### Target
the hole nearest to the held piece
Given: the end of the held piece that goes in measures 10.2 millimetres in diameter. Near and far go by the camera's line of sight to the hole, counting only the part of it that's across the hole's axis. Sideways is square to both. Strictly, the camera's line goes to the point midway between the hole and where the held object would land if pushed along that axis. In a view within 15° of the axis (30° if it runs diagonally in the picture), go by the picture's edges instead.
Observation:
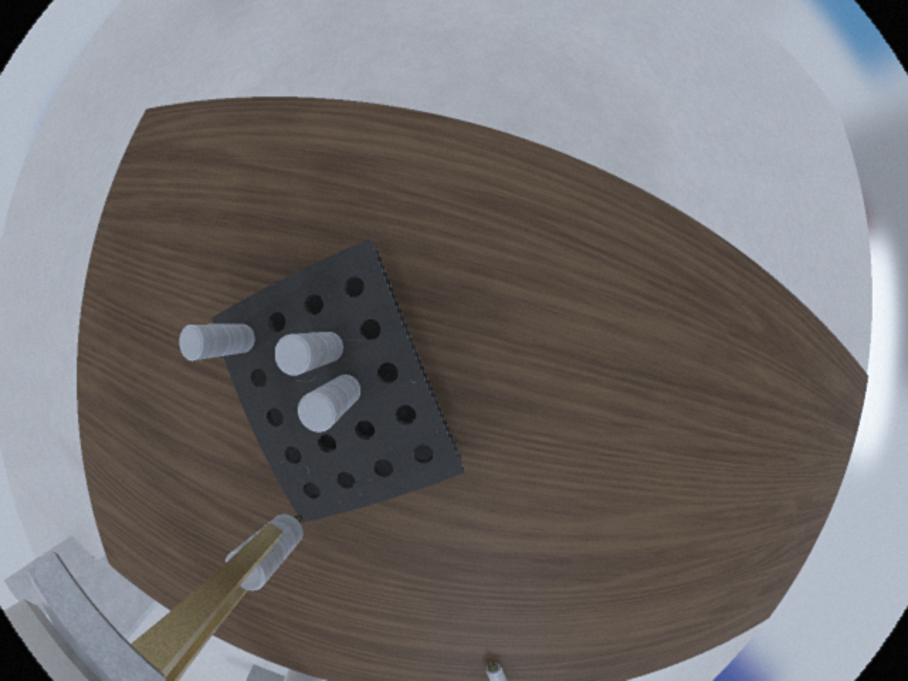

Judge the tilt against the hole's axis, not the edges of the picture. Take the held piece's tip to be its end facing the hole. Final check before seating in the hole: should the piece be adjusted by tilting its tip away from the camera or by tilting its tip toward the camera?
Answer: It should be adjusted by tilting its tip 14° toward the camera.
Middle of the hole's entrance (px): (311, 490)
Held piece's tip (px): (300, 516)
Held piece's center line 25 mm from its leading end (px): (284, 532)
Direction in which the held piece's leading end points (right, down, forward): [-0.14, 0.20, 0.97]
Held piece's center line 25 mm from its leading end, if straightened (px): (282, 543)
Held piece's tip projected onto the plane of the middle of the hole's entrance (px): (314, 495)
